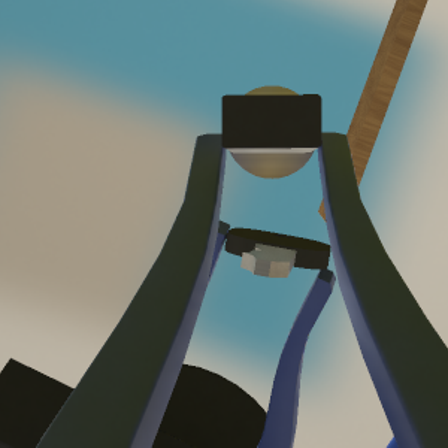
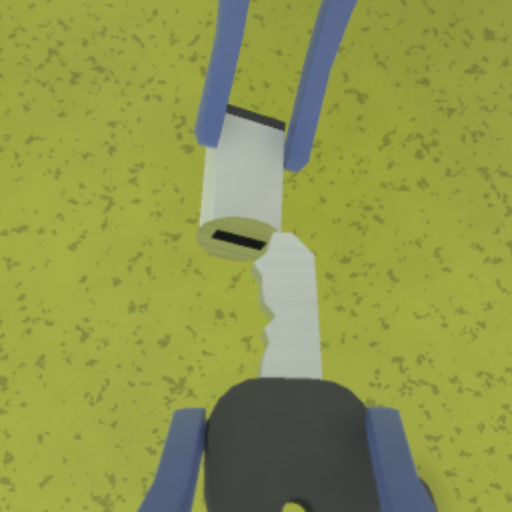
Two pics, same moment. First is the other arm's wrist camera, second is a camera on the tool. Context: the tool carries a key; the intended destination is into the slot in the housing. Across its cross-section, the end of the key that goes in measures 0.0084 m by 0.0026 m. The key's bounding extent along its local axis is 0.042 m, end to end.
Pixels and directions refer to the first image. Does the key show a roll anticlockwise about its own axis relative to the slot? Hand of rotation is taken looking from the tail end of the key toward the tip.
yes
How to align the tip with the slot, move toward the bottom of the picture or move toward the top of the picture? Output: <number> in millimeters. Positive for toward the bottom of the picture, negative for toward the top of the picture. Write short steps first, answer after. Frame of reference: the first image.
Tip at (262, 267), slot at (271, 131)
Gap along the axis ≈ 11.4 mm
Pushed straight in, it lands at (261, 277)
Its miss has a component of 145.6 px toward the bottom of the picture
Scale that way ≈ 6.64 px/mm
Offset = 145.6 / 6.64 = 21.9 mm
Answer: -21.9
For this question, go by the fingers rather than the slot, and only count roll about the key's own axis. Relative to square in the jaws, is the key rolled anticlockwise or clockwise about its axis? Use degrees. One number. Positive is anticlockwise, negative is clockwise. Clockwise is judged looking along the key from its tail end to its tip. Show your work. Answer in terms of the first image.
Across its tip, its midline runs from (254, 266) to (269, 269)
Square in the fingers, that would run from (255, 264) to (269, 271)
So it's rolled about 14° clockwise
Answer: -14
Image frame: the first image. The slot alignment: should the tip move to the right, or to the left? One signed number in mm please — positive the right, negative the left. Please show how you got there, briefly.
Tip at (262, 267), slot at (271, 131)
Gap along the axis ≈ 11.4 mm
Pushed straight in, it lands at (261, 277)
Its miss has a component of 10.1 px to the left
Scale that way ≈ 6.55 px/mm
Offset = 10.1 / 6.55 = 1.5 mm
Answer: +1.5
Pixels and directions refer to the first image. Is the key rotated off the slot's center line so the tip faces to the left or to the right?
left
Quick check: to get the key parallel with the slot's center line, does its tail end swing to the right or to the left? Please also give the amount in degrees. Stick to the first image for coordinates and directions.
left, 5°
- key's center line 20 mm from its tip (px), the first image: (273, 254)
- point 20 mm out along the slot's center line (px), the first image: (271, 137)
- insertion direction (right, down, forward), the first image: [0.01, -0.13, -0.99]
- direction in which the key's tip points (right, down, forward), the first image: [-0.08, -0.13, -0.99]
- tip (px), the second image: (280, 236)
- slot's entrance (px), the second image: (239, 239)
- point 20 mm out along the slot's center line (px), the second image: (231, 351)
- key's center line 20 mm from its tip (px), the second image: (287, 375)
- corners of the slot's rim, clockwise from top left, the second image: (216, 228), (267, 242), (260, 250), (210, 237)
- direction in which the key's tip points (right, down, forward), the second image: [-0.05, -0.94, 0.34]
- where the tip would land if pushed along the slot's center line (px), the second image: (283, 167)
